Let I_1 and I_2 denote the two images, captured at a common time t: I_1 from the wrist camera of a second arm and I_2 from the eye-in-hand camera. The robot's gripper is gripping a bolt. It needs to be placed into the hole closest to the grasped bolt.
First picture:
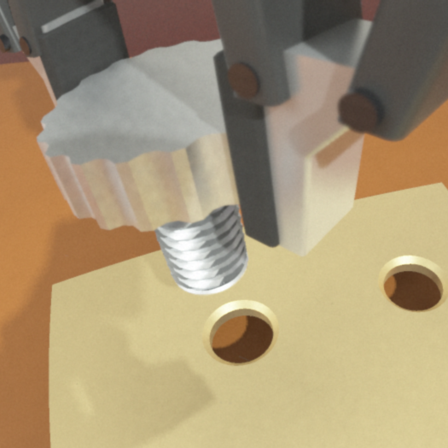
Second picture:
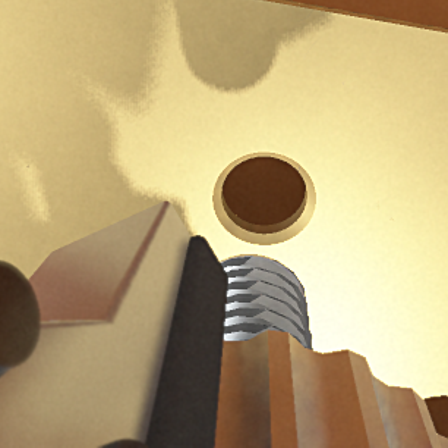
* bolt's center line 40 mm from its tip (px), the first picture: (172, 128)
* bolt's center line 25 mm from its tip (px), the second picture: (248, 424)
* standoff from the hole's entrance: 33.4 mm
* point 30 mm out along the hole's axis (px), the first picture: (221, 267)
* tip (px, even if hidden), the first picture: (210, 266)
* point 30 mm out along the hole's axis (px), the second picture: (266, 280)
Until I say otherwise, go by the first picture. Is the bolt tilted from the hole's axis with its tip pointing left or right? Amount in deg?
0°
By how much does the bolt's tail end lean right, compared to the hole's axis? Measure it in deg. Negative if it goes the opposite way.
0
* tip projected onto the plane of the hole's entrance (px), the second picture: (251, 205)
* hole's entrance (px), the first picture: (240, 331)
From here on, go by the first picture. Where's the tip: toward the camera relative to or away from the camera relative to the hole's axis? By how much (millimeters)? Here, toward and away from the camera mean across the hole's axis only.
toward, 1.9 mm
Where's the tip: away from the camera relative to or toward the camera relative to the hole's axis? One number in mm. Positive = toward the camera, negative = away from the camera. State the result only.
1.9
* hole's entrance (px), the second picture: (264, 200)
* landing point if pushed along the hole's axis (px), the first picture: (233, 338)
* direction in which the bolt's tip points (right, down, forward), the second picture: [0.03, -0.29, 0.96]
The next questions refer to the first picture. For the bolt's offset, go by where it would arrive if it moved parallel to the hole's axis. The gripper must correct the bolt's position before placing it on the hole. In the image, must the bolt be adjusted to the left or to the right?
To the right
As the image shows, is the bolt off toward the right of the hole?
No
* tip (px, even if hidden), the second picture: (249, 299)
